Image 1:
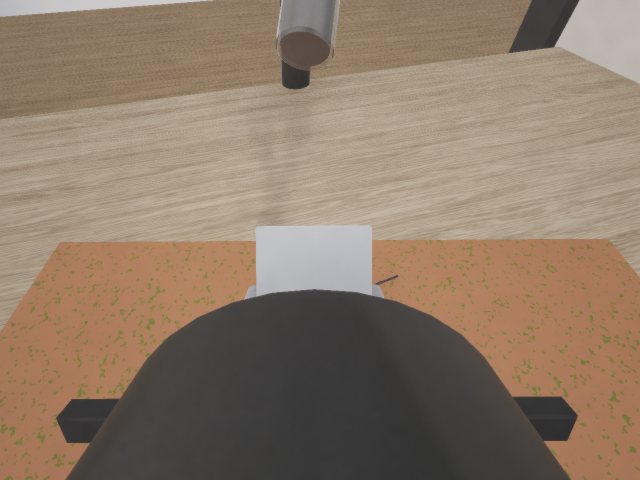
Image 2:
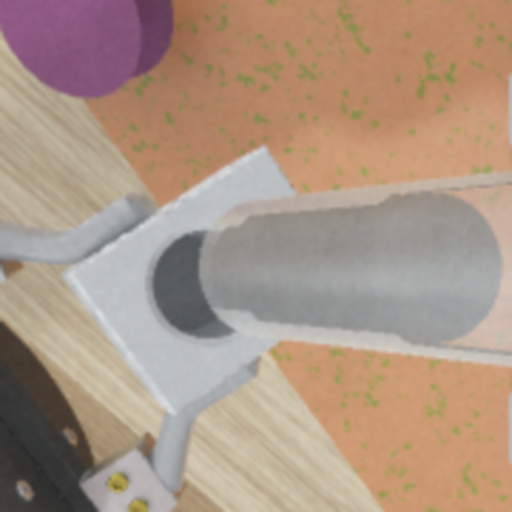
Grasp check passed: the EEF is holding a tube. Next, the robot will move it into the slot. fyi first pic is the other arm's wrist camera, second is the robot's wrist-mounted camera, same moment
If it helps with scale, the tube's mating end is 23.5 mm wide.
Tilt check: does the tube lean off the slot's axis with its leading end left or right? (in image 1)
Left
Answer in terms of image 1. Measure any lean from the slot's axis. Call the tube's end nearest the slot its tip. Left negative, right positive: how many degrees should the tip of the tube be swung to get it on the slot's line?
7.1°
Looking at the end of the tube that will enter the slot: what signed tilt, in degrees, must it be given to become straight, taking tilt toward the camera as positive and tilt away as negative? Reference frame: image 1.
-9.4°
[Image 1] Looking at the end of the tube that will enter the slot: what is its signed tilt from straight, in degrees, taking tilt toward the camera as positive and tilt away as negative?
9.4°
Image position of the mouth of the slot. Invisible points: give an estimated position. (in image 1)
(312, 226)
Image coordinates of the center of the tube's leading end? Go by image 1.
(304, 52)
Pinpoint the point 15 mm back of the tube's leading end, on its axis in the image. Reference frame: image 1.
(308, 19)
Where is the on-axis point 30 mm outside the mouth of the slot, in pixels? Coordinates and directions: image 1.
(312, 150)
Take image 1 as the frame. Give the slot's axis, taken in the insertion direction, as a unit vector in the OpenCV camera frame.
[0.01, 1.00, 0.03]
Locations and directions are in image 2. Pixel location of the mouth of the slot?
(210, 284)
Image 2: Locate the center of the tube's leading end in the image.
(264, 267)
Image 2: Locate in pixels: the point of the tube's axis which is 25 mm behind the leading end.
(325, 267)
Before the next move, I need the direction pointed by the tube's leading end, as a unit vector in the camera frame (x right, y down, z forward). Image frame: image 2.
[-0.57, 0.00, 0.82]
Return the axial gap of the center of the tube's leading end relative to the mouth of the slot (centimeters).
6.90
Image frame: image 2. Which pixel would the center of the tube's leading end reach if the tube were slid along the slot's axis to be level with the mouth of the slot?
(210, 269)
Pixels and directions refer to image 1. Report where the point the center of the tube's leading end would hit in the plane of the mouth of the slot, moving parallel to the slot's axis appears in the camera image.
(306, 226)
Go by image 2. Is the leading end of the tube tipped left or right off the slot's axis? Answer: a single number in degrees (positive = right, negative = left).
-11.8
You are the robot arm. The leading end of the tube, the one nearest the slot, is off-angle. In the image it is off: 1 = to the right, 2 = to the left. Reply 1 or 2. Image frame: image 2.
2
